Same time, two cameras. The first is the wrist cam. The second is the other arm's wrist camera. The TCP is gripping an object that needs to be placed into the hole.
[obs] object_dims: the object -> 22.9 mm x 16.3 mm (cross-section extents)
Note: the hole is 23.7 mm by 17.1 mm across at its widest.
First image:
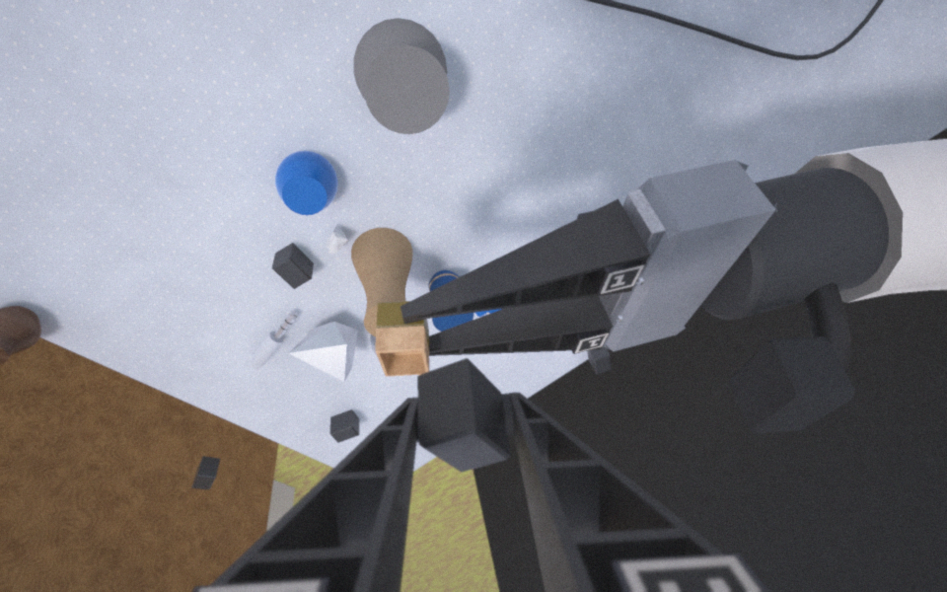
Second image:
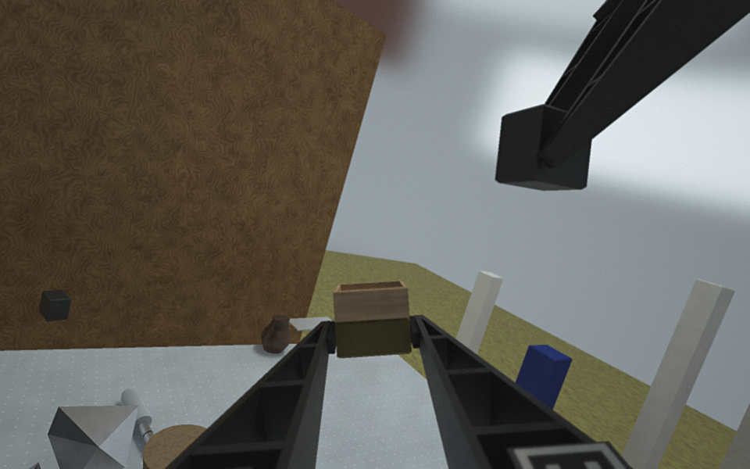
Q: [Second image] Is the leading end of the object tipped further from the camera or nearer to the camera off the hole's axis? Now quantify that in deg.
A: 0 deg
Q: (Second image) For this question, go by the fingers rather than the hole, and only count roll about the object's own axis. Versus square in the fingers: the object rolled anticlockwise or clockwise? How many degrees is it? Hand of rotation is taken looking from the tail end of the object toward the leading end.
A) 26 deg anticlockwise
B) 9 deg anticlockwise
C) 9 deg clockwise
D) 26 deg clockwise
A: A
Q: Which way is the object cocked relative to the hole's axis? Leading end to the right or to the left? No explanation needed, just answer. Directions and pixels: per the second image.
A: Left
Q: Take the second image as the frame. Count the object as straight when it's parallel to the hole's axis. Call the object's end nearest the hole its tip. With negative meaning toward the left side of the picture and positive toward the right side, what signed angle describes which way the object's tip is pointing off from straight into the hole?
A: -9°
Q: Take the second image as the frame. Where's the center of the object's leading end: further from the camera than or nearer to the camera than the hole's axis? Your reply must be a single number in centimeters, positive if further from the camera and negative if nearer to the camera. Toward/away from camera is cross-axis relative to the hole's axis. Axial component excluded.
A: -1.20
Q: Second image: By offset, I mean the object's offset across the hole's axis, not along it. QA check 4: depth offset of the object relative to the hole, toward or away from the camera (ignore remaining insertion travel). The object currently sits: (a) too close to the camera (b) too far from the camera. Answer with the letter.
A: a
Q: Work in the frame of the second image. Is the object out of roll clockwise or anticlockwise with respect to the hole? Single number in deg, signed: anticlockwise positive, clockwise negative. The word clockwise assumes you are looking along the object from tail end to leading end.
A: 25
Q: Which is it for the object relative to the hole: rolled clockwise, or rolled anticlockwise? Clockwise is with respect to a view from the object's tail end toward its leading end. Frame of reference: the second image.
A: Anticlockwise
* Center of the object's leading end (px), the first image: (460, 381)
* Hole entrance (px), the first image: (403, 363)
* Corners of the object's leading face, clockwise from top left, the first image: (421, 373), (466, 358), (496, 388), (455, 402)
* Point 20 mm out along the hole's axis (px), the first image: (403, 409)
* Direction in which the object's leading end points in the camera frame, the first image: [-0.10, -0.76, 0.64]
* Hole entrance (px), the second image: (370, 285)
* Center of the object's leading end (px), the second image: (539, 186)
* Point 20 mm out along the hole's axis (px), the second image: (367, 233)
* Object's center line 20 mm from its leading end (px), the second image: (546, 123)
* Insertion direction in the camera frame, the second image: [0.06, 1.00, 0.00]
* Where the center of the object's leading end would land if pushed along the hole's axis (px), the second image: (545, 284)
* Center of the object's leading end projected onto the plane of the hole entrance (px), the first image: (456, 291)
